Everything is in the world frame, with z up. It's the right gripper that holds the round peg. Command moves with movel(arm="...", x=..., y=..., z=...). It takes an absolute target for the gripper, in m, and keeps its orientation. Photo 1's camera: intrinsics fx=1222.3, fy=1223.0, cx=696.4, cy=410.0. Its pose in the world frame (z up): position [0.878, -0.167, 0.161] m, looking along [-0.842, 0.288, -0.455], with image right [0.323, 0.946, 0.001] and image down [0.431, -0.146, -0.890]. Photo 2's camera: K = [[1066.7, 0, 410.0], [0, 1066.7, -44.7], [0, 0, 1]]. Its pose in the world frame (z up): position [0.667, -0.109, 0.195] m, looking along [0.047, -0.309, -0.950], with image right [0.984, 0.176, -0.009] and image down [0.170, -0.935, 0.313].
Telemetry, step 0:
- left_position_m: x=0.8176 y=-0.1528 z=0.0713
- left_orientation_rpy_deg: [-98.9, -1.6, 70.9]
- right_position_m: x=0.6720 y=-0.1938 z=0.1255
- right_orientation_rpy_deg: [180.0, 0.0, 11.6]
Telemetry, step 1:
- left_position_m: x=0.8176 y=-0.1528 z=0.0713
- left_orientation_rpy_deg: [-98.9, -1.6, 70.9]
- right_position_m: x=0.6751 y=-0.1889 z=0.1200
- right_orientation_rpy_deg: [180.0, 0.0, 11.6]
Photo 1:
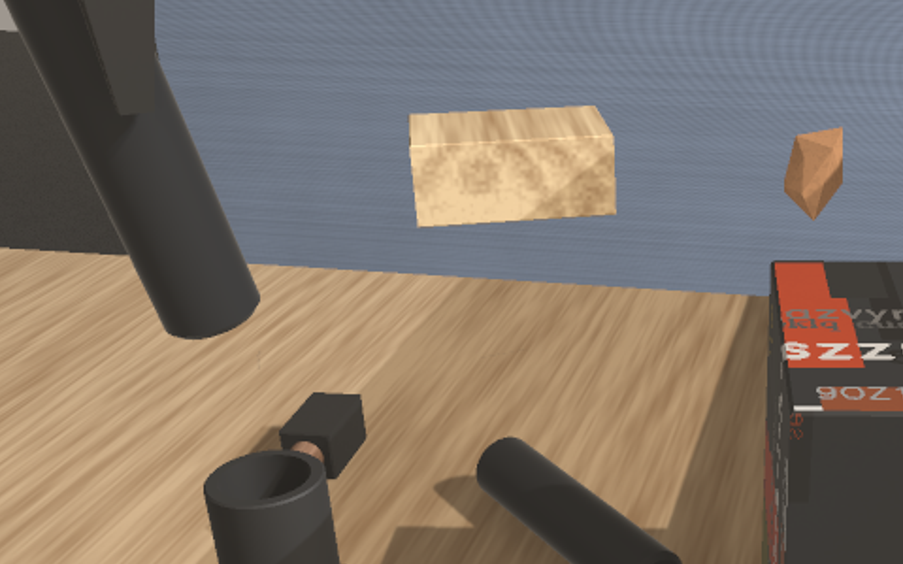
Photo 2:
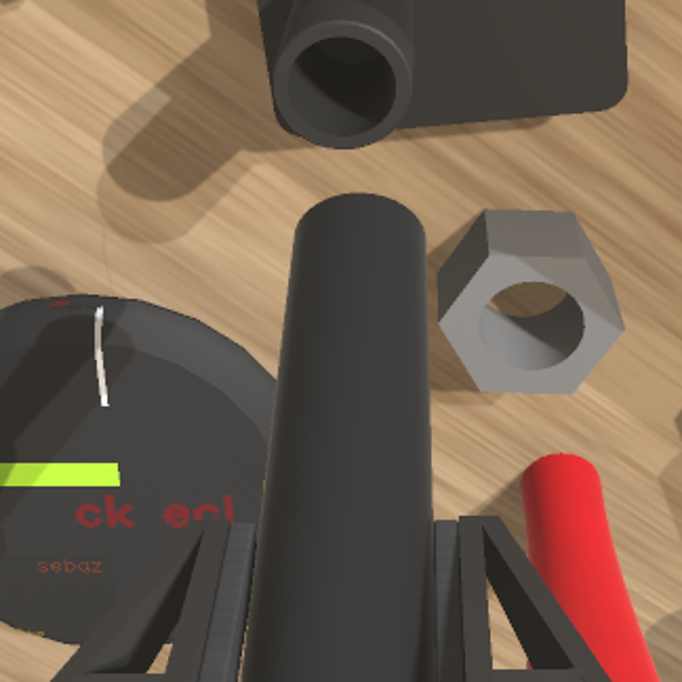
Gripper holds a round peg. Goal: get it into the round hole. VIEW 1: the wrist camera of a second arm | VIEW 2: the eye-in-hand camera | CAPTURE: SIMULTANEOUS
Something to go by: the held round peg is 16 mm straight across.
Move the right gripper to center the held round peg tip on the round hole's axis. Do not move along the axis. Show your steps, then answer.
Now at x=0.6751 y=-0.1889 z=0.1200
Move by x=-0.0051 y=0.0027 z=0.0000
x: 0.6751 - 0.0051 = 0.6700
y: -0.1889 + 0.0027 = -0.1862
z: 0.1200 + 0.0000 = 0.1200
So: movel(arm="right", x=0.6700, y=-0.1862, z=0.1200)
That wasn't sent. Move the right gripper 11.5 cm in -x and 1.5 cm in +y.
movel(arm="right", x=0.5601, y=-0.1739, z=0.1200)
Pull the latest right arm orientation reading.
[180.0, 0.0, 11.6]
